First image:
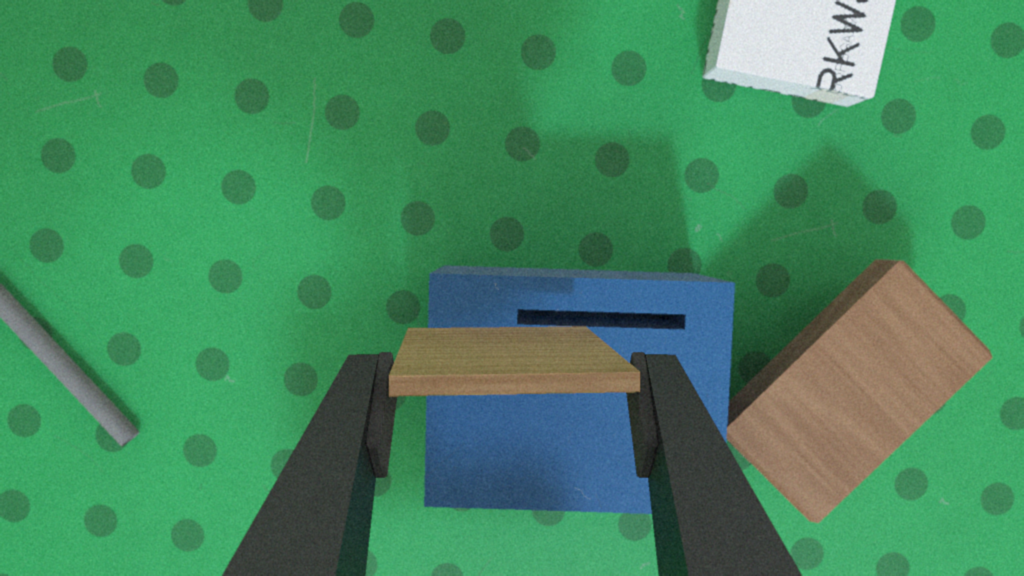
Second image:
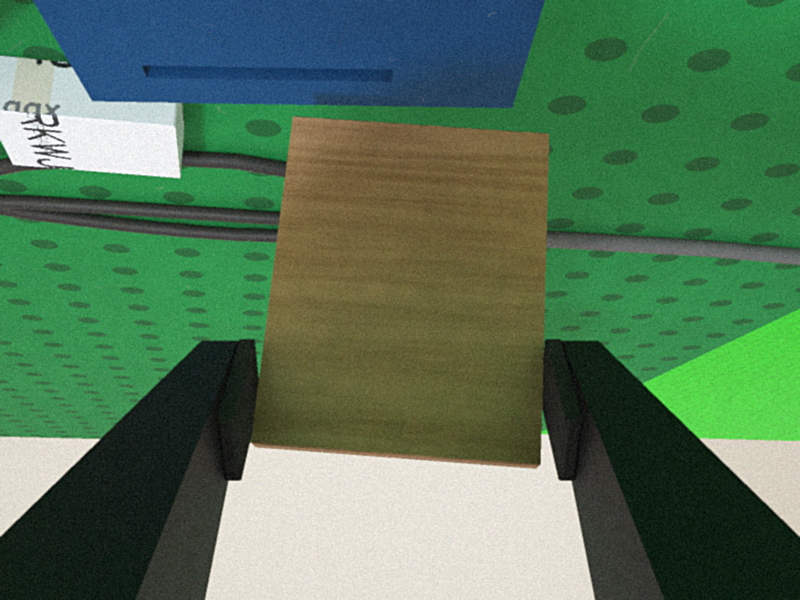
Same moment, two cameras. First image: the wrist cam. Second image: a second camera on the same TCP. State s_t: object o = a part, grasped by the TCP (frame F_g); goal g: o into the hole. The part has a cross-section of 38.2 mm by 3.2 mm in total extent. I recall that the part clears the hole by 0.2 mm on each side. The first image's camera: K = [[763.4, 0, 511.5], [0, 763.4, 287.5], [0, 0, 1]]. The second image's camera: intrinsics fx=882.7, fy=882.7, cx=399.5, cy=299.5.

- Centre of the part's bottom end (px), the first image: (497, 334)
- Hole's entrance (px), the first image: (601, 319)
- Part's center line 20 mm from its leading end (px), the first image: (503, 350)
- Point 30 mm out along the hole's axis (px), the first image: (619, 337)
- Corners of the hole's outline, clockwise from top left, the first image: (517, 309), (685, 314), (685, 329), (516, 324)
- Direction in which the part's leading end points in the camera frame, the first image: [-0.08, -0.09, 0.99]
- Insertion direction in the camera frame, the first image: [0.00, -0.07, 1.00]
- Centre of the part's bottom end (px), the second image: (420, 129)
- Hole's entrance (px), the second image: (268, 73)
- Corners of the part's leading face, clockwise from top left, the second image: (293, 115), (549, 132), (545, 143), (295, 126)
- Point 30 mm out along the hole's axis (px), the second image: (259, 254)
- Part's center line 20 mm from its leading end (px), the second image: (410, 252)
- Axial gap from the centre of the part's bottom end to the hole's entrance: 10.8 mm
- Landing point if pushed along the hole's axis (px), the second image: (419, 66)
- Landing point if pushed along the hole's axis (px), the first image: (498, 328)

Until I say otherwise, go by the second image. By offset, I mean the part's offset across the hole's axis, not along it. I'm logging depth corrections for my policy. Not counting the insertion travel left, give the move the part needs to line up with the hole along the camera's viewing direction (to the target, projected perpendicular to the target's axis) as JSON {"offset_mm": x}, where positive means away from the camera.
{"offset_mm": 3.7}

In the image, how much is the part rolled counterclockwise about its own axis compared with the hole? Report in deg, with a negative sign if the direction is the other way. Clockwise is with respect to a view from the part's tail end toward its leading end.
+2

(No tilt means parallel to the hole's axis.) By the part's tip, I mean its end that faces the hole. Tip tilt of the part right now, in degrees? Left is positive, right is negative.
-4°

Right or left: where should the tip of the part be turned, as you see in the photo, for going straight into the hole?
left

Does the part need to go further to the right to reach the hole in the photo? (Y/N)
N

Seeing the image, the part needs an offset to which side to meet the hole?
The left

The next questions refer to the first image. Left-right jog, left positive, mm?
-23.6 mm
